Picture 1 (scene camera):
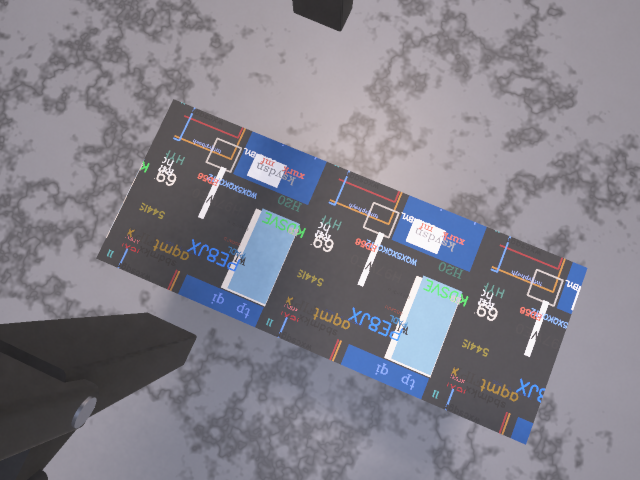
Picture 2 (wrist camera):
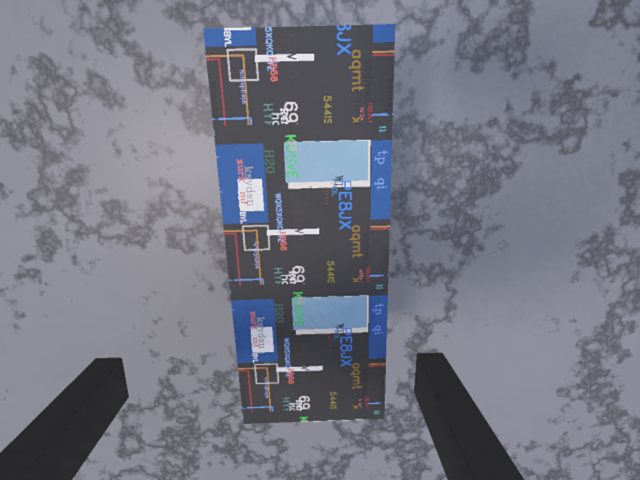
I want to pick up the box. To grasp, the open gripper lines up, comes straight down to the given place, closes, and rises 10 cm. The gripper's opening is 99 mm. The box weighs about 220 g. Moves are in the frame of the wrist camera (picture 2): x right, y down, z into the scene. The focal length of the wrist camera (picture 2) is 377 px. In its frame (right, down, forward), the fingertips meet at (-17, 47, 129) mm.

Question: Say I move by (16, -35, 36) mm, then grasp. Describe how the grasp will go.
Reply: It's held firmly, and lifts cleanly.

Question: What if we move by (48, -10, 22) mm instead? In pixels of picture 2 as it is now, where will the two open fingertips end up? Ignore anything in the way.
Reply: (275, 332) and (521, 329)

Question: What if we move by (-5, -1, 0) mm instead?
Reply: (110, 375) and (399, 370)

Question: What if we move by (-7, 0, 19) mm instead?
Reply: (132, 360) and (384, 356)

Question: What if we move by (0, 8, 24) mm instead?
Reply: (155, 375) and (400, 371)

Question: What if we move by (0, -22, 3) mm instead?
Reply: (129, 311) and (413, 307)

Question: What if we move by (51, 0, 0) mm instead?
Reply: (275, 378) and (563, 373)

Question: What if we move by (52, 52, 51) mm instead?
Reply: (290, 448) and (497, 445)

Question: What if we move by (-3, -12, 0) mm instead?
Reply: (117, 342) and (407, 338)
